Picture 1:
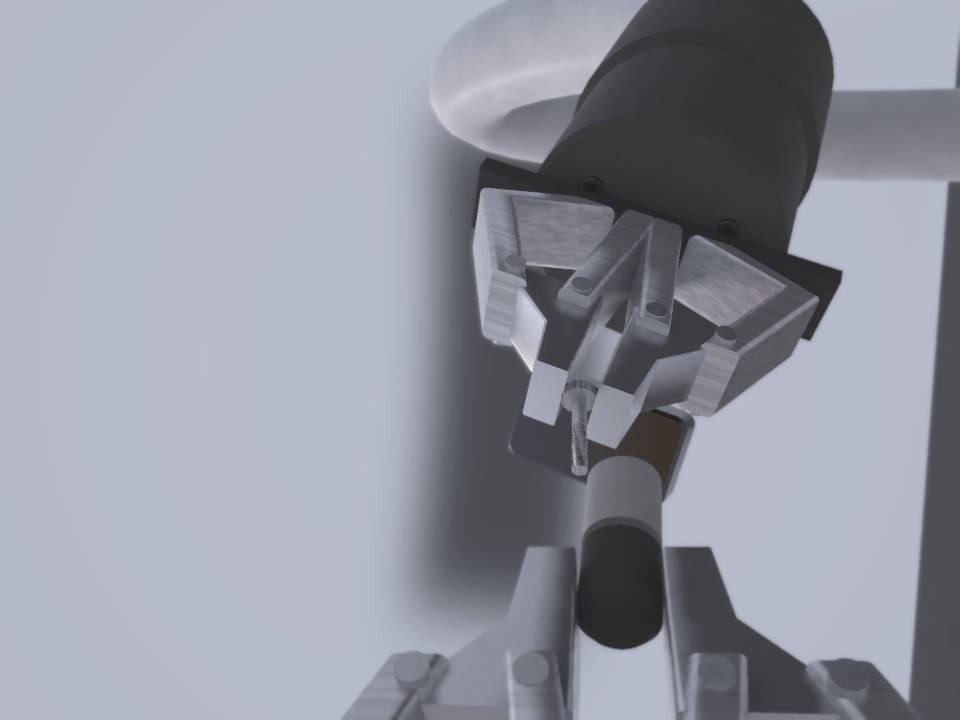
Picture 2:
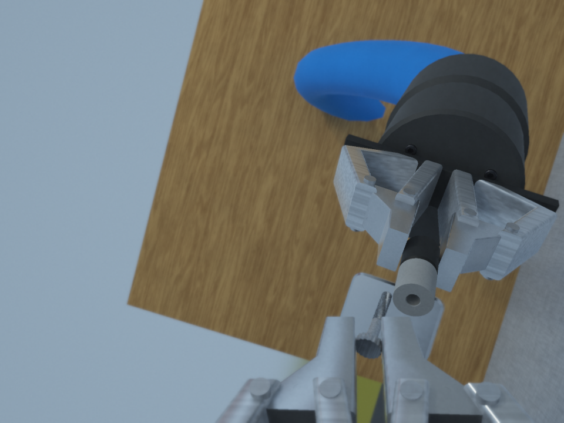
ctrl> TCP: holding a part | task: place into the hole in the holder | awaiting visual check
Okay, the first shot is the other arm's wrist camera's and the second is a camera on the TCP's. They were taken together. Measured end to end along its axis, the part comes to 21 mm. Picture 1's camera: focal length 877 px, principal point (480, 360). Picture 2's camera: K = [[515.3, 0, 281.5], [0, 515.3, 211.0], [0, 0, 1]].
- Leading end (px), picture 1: (579, 470)
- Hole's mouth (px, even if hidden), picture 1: (624, 483)
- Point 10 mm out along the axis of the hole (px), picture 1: (625, 444)
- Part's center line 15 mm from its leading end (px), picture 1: (579, 412)
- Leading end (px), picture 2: (387, 295)
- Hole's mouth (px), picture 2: (413, 300)
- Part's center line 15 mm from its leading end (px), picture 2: (373, 333)
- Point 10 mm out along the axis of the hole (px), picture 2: (409, 321)
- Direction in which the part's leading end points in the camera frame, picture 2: [0.40, -0.54, 0.74]
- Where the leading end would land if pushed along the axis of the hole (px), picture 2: (392, 274)
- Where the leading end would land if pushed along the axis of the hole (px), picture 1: (575, 509)
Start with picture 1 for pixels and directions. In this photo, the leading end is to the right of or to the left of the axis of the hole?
Left
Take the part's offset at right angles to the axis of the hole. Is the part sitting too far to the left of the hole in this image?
Yes
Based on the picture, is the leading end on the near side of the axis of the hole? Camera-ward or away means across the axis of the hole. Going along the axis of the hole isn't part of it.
No
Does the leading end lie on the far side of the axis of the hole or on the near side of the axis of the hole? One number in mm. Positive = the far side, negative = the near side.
7.2
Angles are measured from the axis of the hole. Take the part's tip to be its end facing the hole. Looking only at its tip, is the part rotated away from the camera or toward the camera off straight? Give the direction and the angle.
Away from the camera, 6°
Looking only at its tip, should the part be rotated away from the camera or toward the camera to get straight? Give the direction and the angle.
Toward the camera, 6°
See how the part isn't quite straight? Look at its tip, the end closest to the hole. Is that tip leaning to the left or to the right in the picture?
Right
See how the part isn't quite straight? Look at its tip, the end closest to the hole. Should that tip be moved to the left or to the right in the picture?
Left
